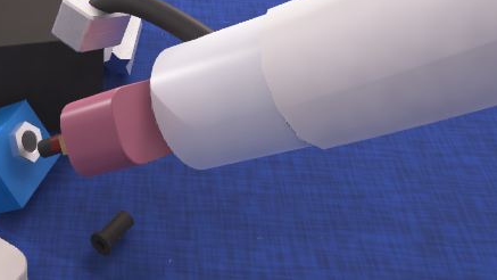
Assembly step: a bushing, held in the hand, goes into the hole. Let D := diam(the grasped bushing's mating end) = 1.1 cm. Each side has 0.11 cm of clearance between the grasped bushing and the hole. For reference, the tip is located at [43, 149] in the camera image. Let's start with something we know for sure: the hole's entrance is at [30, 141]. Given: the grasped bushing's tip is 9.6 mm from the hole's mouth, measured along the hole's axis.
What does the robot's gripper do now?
Swing the bushing's rear end 3 degrees down in the image and 5 degrees toward the camera, pivoting on its tip. Shift the bushing 0.006 m up in the image. Then push it straight in.

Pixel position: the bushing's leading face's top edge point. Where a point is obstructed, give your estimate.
[40, 140]

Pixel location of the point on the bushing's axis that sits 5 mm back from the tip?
[49, 147]

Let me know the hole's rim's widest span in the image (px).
22 px

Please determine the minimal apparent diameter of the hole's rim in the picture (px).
15 px

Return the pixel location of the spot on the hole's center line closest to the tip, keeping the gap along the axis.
[40, 138]

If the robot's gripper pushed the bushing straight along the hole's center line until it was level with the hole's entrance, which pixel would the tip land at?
[32, 152]
